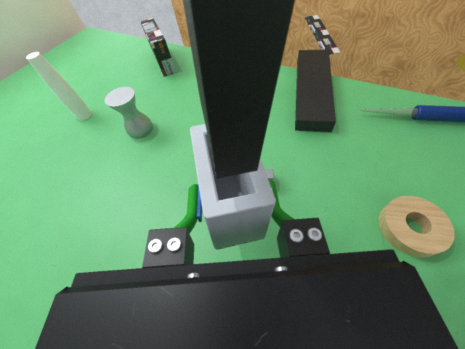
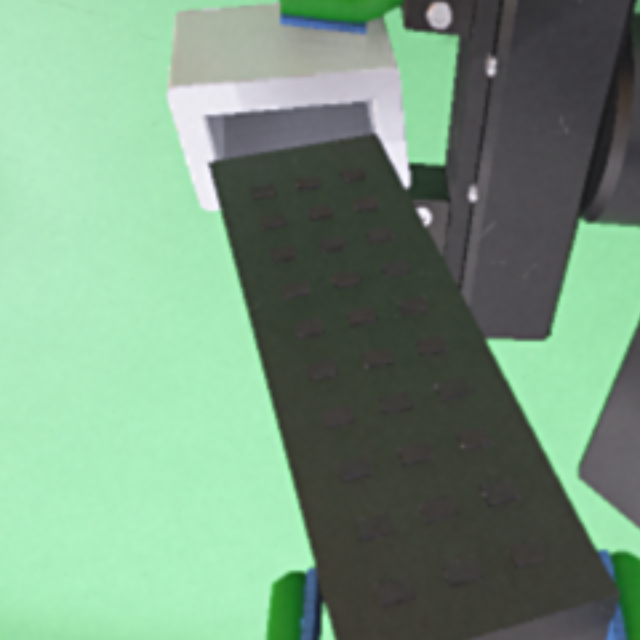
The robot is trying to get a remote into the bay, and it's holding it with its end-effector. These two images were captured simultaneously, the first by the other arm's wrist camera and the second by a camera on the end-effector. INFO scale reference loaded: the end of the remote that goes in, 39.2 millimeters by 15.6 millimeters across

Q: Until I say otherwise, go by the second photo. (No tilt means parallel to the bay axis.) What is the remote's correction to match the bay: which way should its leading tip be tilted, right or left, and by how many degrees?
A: Right, 8.3 degrees
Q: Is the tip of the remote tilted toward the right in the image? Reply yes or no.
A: no
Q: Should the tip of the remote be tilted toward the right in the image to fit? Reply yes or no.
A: yes
